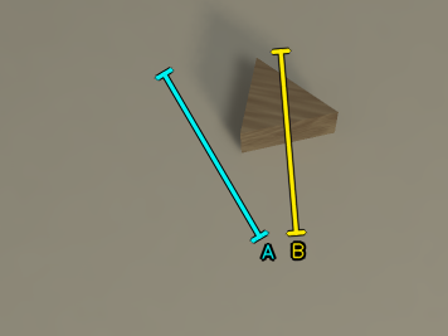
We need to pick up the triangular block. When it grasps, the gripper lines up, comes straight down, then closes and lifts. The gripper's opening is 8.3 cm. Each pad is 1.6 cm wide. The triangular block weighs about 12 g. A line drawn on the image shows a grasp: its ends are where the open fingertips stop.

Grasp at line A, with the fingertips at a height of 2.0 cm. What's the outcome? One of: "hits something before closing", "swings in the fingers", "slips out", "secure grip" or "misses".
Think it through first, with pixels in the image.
Open fingertips: [164, 74] and [259, 236]
Way in: clear.
Between the pads: nothing. They close 0.6 cm to the side of it.
Answer: misses
